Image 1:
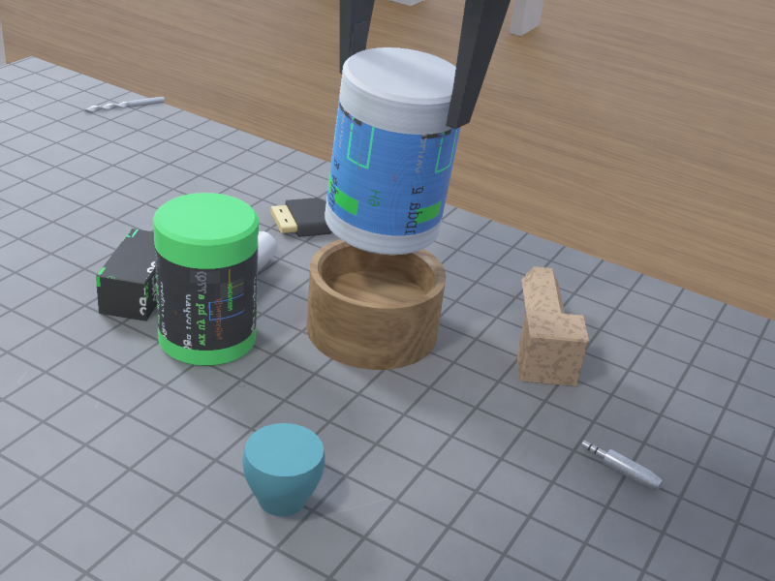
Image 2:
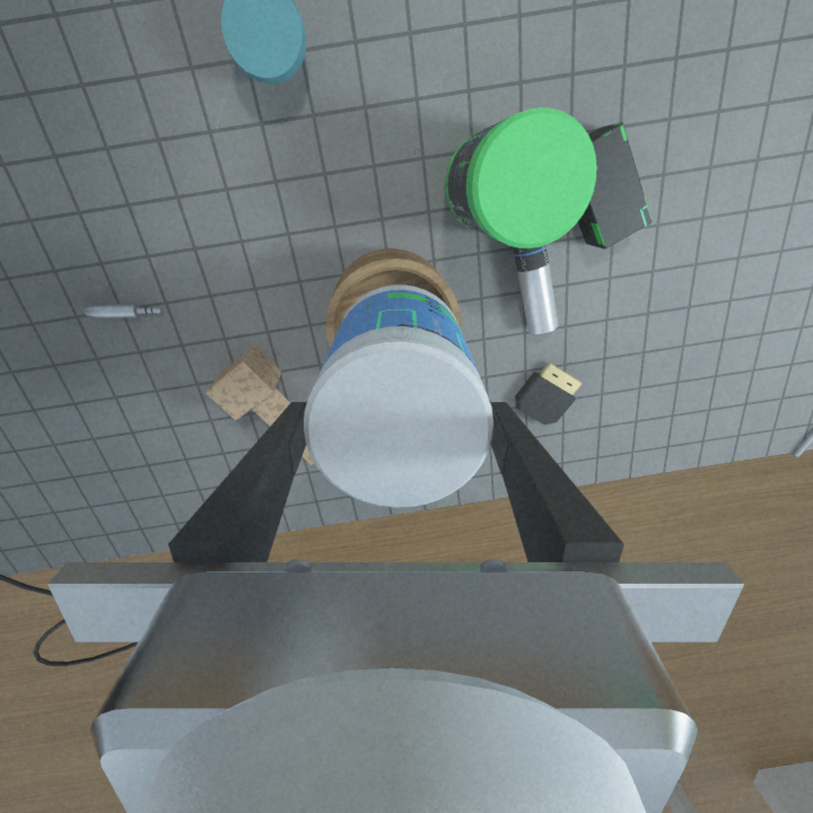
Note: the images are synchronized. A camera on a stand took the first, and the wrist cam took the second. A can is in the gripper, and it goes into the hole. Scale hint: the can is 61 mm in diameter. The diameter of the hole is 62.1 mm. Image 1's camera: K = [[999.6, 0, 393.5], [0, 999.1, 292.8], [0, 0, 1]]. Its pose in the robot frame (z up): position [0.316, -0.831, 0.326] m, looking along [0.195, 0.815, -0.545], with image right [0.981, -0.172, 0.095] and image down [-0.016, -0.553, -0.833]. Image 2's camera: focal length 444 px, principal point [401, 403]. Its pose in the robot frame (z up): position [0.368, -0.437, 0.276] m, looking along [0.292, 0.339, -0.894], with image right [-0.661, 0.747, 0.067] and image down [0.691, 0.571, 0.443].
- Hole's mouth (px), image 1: [378, 270]
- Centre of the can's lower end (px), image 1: [382, 224]
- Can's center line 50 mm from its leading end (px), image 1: [395, 140]
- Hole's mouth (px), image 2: [394, 328]
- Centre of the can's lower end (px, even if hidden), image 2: [399, 346]
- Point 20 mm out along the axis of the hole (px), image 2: [396, 340]
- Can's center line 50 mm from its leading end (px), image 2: [399, 388]
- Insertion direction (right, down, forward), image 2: [-0.07, -0.44, 0.89]
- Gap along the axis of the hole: 27.6 mm
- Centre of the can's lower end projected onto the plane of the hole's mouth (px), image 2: [396, 330]
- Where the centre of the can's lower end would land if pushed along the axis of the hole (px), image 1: [377, 268]
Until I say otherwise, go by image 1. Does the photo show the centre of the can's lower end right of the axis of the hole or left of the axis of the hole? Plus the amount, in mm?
Left, 0.5 mm
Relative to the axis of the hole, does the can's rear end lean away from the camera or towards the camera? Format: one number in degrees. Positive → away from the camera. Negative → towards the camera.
-2
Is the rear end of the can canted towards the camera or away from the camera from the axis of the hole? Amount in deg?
Towards, 2 degrees
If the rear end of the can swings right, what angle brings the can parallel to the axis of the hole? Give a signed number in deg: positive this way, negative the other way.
-3
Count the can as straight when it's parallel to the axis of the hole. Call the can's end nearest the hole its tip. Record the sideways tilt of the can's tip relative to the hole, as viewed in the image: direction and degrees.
Left, 3°
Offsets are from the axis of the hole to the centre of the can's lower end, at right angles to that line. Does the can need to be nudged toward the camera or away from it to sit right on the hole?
Toward it
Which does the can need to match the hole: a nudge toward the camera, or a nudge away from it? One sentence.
It needs a nudge toward the camera.
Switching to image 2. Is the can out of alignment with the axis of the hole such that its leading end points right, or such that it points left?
Right
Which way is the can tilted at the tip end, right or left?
Right
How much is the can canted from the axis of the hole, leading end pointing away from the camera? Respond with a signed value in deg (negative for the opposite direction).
1
